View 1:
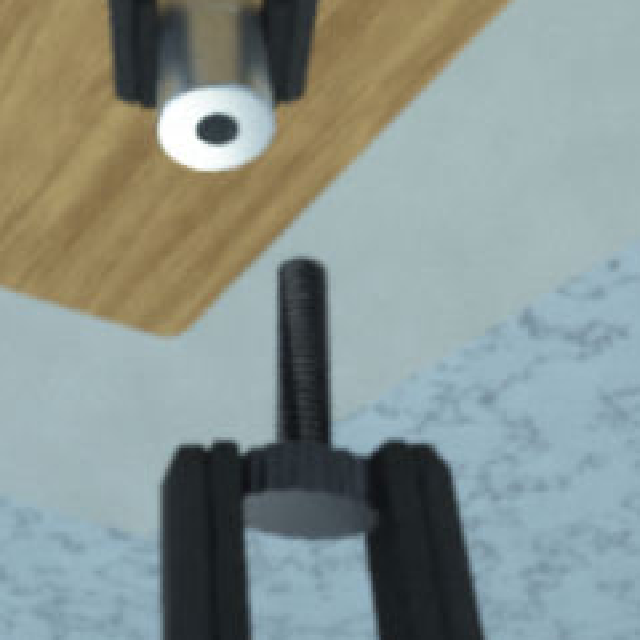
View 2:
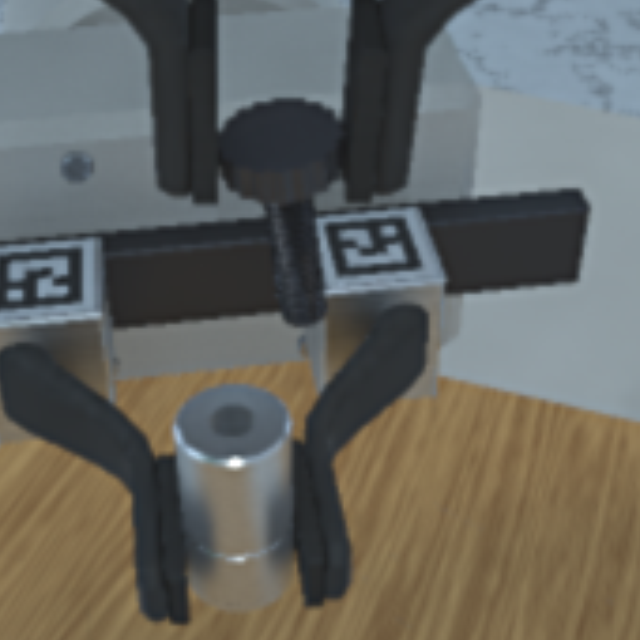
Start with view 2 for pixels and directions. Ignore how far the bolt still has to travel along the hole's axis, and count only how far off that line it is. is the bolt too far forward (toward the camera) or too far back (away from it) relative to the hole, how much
too far forward, 2 mm

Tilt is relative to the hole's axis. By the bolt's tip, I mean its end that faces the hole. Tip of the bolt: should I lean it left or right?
Left.

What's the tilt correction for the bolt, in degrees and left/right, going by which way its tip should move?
5° left

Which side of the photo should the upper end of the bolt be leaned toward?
The right.

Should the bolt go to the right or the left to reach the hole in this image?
The left

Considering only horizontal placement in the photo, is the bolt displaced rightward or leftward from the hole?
It's displaced rightward.

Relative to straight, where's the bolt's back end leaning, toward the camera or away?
It's leaning toward the camera.

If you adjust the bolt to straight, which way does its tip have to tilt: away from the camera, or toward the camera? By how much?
Toward the camera, 6 degrees
